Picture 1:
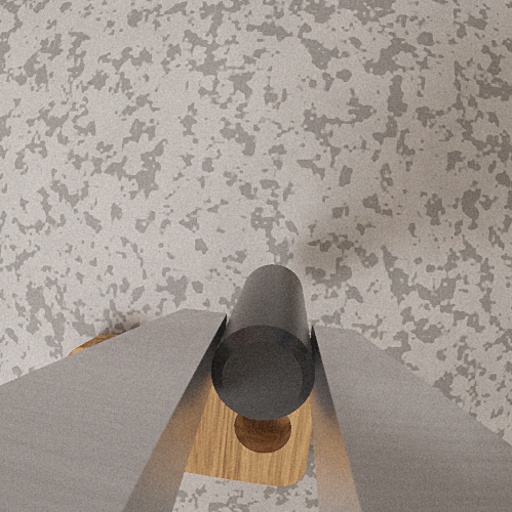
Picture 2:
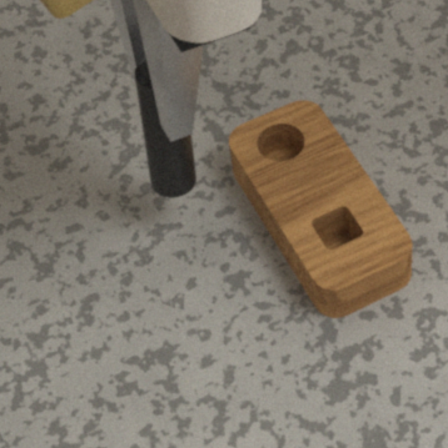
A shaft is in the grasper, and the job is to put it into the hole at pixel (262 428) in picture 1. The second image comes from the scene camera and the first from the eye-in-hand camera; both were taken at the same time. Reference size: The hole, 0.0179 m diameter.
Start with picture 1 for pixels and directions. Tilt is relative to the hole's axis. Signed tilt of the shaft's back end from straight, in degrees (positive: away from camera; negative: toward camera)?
+3°

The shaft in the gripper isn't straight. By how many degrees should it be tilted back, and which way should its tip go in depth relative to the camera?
3°, tip away from the camera

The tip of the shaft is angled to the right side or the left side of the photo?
It is angled to the left side.

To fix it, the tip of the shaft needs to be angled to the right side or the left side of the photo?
It needs to be angled to the right side.

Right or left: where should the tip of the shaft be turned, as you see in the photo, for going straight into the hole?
right

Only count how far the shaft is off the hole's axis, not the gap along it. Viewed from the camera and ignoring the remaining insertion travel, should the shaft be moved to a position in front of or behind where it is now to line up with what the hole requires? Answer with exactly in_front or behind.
behind
